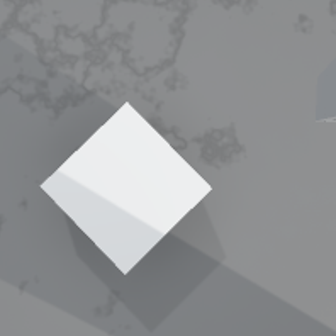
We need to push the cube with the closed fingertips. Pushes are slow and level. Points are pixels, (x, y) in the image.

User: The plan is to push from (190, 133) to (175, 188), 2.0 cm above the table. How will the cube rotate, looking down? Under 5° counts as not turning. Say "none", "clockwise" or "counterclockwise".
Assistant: clockwise
